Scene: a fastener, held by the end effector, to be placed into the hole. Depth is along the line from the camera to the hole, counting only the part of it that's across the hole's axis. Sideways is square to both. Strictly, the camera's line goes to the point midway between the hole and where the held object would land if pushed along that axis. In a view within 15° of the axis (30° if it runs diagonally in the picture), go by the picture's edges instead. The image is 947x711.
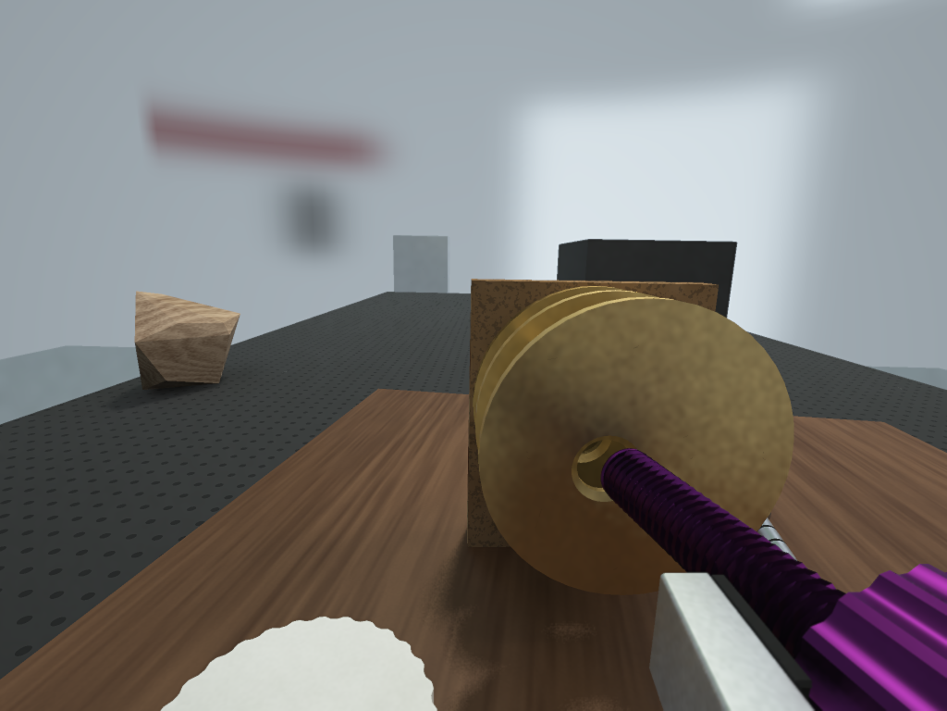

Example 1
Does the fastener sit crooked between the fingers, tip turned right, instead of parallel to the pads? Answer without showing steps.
no
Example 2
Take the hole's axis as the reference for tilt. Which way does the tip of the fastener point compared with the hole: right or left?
Left
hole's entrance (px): [607, 469]
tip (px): [624, 473]
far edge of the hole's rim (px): [622, 489]
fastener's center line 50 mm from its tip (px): [872, 679]
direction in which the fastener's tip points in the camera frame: [-0.21, -0.19, 0.96]
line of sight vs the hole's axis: 32 deg
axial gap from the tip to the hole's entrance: 3 mm
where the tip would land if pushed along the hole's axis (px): [619, 466]
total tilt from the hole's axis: 10 deg
